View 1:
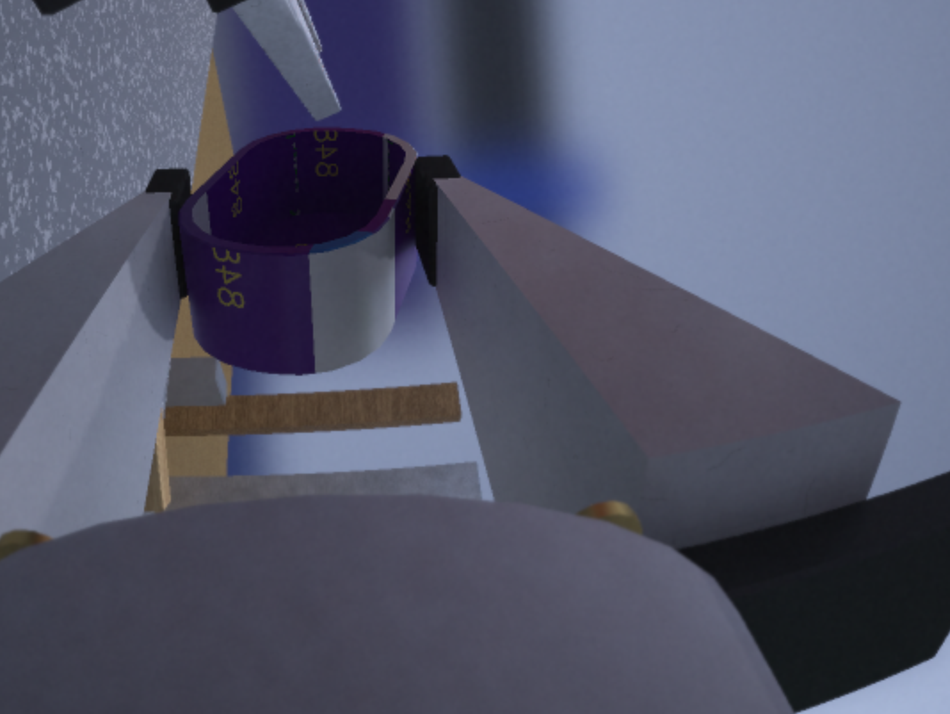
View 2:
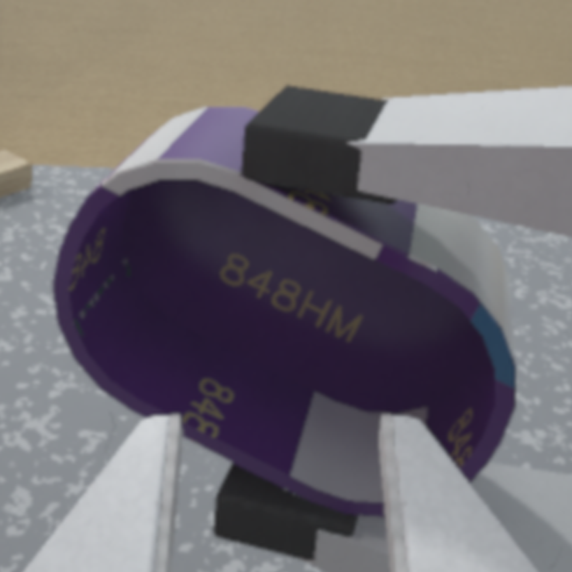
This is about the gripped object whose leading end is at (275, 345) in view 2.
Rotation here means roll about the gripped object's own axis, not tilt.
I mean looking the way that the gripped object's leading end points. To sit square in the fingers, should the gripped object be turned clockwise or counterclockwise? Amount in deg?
19° clockwise
